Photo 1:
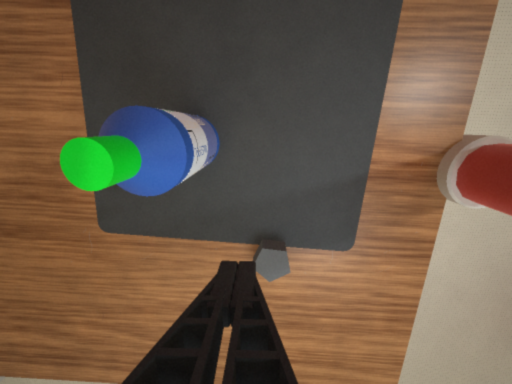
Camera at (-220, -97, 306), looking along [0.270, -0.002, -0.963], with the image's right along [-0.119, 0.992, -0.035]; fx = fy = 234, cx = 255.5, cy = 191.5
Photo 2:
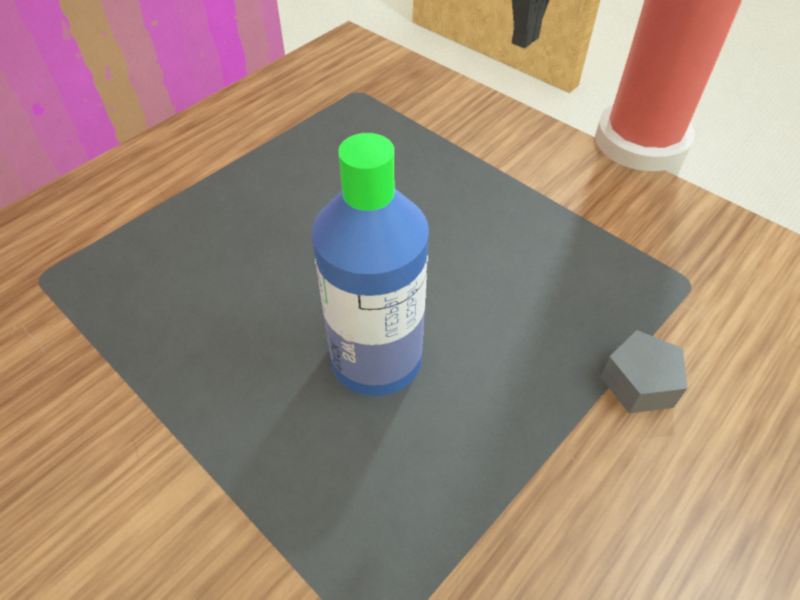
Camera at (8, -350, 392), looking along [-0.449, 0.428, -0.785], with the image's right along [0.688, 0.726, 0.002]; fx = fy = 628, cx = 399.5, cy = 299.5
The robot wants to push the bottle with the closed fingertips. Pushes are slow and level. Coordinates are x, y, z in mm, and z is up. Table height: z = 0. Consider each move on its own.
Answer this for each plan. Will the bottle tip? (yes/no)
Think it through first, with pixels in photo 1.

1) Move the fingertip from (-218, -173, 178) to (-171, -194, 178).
Center of mass: (170, 147)
Path: (121, 112) to (89, 191)
The push is 178 mm up, and the edge of the base is 34 mm past the center of mass.
Tipping takes table friction over about 0.2, and most tables have more.
Answer: yes

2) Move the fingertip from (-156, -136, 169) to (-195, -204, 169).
Center of mass: (170, 147)
Path: (191, 222) to (79, 147)
The push is 169 mm up, and the edge of the base is 34 mm past the center of mass.
Tipping takes table friction over about 0.2, and most tables have more.
Answer: yes
